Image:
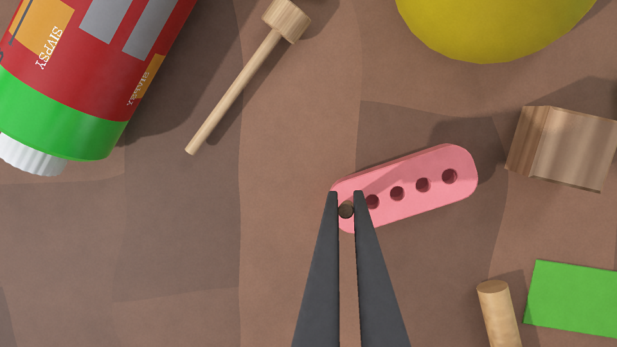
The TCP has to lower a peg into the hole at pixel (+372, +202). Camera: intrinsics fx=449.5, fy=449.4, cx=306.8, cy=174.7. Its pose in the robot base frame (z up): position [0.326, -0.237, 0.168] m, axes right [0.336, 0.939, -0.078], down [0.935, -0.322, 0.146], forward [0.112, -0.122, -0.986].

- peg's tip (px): (347, 206)
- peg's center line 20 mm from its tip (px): (346, 208)
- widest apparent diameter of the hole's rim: 15 px
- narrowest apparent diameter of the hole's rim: 15 px
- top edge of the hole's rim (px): (372, 194)
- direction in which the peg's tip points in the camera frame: [0.10, 0.03, 0.99]
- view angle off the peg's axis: 2°
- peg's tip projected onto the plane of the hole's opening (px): (347, 206)
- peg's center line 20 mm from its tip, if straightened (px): (348, 220)
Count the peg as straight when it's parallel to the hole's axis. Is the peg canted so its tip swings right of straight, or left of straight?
Right
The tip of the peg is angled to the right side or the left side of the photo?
It is angled to the right side.
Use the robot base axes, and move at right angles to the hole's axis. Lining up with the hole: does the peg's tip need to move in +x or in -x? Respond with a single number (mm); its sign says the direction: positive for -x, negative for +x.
-1.5
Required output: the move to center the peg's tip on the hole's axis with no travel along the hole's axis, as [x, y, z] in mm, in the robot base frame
[1.5, 8.8, 0.0]
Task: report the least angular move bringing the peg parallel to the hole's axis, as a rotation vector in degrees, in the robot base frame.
[2, 10, 0]
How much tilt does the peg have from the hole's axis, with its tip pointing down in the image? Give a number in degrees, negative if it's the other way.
+10
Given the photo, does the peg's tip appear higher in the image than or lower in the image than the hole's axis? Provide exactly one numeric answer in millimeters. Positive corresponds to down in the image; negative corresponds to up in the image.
+1.6
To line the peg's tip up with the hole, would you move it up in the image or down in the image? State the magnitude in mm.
1.6 mm up
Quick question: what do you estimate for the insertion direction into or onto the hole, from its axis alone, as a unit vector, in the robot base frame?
[0.00, 0.00, -1.00]
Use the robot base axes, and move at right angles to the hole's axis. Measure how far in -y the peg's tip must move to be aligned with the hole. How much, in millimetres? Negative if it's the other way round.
-8.8
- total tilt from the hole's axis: 10°
